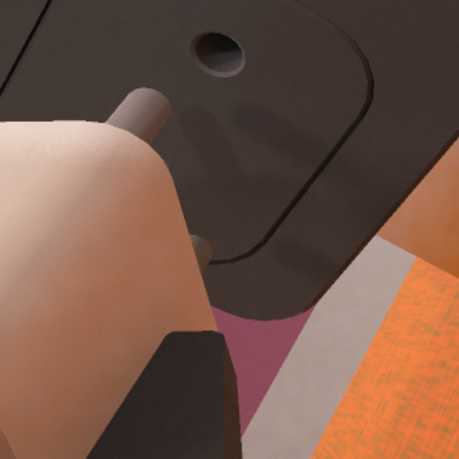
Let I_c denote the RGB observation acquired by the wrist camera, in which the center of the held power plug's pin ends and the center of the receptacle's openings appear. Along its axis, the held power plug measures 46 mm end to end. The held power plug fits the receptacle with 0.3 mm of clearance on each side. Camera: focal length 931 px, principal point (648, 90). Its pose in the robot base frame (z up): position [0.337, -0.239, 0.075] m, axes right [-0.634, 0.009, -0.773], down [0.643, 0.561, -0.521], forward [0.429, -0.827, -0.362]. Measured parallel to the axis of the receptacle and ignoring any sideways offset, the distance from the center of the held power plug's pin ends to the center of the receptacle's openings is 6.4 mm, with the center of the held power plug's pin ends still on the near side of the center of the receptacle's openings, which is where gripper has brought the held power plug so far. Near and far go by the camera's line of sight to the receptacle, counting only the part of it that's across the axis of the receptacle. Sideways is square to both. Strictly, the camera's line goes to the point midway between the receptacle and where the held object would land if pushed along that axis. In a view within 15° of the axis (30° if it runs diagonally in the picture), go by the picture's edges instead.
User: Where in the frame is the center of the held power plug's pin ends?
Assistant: (173, 178)

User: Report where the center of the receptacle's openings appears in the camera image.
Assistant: (179, 112)

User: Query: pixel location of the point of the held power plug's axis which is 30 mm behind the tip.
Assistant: (31, 399)

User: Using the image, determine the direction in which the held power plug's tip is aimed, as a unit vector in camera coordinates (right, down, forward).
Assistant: [-0.06, -0.51, 0.86]

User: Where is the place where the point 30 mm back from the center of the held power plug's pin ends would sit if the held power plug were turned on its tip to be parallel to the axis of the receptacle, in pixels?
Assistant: (27, 406)

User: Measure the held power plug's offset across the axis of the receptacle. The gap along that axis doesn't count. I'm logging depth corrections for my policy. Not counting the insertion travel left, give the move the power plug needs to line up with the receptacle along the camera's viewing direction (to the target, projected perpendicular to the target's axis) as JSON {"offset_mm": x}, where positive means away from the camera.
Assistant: {"offset_mm": -2.9}

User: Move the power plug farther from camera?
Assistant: No

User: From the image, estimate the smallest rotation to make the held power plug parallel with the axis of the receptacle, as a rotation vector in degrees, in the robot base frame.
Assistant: [0, 0, -2]

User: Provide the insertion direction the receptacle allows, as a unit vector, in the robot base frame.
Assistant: [0.04, -1.00, 0.00]

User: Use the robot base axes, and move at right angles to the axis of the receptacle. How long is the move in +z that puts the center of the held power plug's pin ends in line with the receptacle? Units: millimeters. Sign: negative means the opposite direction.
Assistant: 3.3

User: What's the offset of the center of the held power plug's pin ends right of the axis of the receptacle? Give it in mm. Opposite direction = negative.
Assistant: 3.3

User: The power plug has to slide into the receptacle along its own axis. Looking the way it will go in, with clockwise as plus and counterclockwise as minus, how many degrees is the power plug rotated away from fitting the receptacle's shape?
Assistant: -38.2°

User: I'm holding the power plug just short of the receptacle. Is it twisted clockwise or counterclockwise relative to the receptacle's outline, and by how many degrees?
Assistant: Counterclockwise, 38.2 degrees.

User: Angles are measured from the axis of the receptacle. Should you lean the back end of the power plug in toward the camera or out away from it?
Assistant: away
